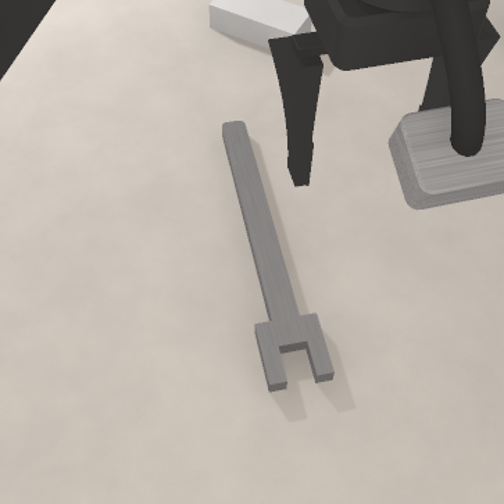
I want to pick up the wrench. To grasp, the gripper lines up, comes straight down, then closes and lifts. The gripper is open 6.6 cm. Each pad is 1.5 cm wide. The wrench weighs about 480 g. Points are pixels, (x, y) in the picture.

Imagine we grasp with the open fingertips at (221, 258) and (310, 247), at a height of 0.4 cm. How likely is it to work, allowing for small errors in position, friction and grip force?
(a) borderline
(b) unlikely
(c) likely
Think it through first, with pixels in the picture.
Way in: clear.
The fingers overlap it by 0.7 cm from their tips.
Width at the pads: 2.0 cm
Once gripped, the pads press on it head-on.
Weight: about 480 g
Center of mass: (266, 249), 0.2 cm horizontally from the middle of where it's gripped
The pads can hold that.
Answer: c
